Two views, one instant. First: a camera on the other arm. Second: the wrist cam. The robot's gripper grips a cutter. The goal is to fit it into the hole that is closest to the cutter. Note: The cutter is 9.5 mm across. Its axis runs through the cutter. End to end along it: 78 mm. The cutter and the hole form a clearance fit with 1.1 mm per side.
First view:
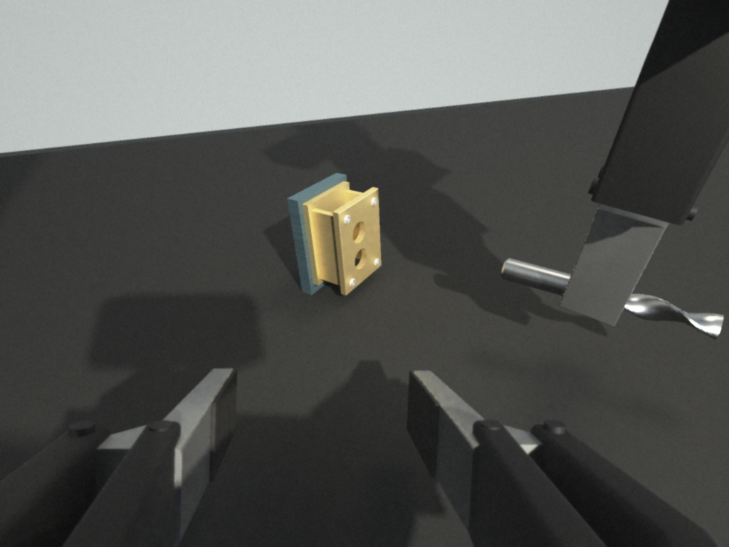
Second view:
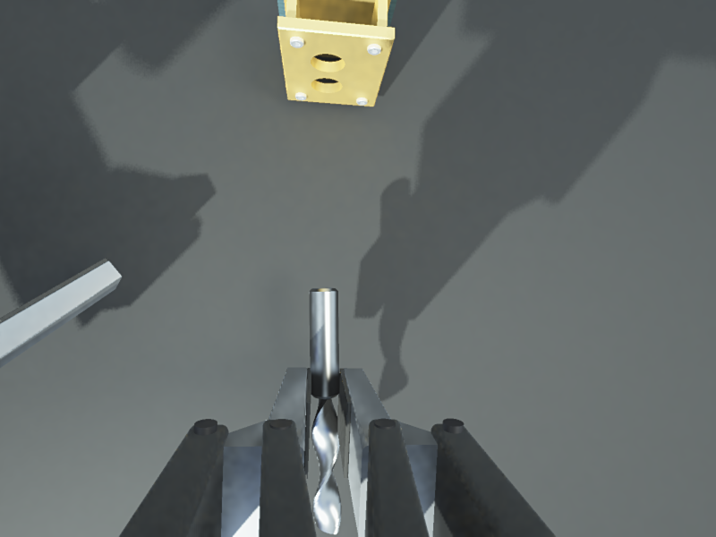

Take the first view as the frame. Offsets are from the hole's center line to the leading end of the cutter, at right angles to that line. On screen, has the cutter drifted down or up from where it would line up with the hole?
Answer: Up
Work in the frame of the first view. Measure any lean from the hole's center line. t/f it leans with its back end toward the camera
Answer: false
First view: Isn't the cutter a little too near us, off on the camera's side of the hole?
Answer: No
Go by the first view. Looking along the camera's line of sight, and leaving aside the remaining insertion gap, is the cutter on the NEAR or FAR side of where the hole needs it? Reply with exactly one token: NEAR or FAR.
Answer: FAR
